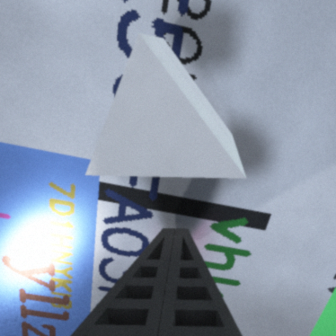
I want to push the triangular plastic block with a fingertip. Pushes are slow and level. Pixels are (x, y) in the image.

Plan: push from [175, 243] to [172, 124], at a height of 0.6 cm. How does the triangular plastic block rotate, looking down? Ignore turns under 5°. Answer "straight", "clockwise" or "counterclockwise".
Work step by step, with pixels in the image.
In the image, it goes mostly up.
The center of mass is at [167, 116]. Projected to the push's height, it's at [172, 107].
The push's line passes through the center of mass.
Pushing up, through the center of mass, slides it with almost no turn.
Answer: straight
